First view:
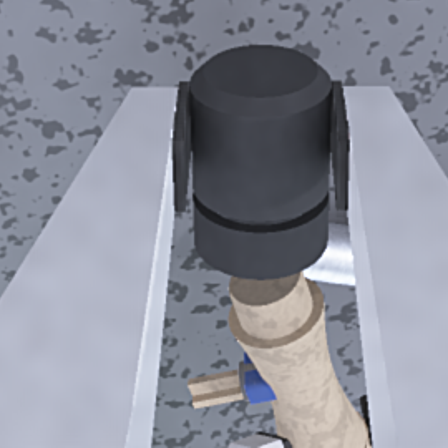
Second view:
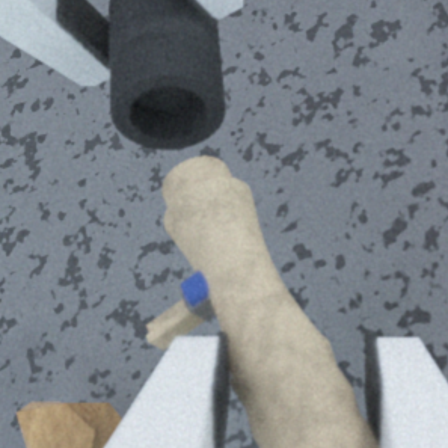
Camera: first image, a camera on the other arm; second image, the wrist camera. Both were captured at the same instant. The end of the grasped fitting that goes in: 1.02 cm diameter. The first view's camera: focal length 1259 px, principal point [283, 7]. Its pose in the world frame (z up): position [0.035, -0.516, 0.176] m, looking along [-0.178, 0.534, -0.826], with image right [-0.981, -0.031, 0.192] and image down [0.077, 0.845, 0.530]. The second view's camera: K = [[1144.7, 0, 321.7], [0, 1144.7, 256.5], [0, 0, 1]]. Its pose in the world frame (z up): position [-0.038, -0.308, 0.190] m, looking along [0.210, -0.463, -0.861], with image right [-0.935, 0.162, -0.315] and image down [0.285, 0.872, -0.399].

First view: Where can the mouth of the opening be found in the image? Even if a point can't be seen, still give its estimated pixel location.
[261, 241]
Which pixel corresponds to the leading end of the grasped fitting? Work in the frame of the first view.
[264, 278]
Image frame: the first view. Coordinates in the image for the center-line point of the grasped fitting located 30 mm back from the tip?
[316, 425]
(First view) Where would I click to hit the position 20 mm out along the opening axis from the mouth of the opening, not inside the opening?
[261, 368]
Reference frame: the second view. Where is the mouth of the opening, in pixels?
[168, 113]
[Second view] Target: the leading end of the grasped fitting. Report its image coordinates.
[194, 180]
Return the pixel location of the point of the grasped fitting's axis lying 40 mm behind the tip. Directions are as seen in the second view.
[300, 406]
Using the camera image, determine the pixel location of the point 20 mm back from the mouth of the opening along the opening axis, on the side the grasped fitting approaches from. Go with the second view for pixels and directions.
[174, 222]
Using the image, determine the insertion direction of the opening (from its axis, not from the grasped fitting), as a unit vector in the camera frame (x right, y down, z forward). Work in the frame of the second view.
[-0.12, -0.81, 0.58]
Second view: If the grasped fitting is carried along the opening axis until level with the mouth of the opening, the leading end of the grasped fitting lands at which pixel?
[191, 131]
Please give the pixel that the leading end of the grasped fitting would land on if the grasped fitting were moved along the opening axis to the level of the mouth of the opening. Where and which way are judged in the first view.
[264, 217]
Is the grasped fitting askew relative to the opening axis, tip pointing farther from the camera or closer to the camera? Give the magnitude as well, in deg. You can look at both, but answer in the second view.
farther, 1.4°
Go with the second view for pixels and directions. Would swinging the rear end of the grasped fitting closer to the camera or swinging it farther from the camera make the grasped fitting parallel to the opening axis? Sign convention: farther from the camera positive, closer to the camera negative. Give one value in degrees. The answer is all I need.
+1.4
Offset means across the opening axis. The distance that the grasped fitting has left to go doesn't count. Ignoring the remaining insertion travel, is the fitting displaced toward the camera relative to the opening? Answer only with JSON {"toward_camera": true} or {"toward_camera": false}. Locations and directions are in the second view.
{"toward_camera": false}
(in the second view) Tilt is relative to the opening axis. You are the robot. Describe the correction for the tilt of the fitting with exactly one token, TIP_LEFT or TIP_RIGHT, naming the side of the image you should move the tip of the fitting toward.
TIP_RIGHT
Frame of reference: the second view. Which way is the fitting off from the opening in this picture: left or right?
right
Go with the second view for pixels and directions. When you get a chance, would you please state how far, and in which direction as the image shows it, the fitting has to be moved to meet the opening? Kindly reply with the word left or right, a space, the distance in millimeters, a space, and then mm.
left 3 mm
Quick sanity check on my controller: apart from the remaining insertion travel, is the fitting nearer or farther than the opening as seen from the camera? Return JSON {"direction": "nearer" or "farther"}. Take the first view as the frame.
{"direction": "farther"}
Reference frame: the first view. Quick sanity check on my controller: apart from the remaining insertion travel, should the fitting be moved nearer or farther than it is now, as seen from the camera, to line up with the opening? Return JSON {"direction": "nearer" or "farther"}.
{"direction": "nearer"}
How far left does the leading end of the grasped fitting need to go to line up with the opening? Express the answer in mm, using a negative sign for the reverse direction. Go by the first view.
0
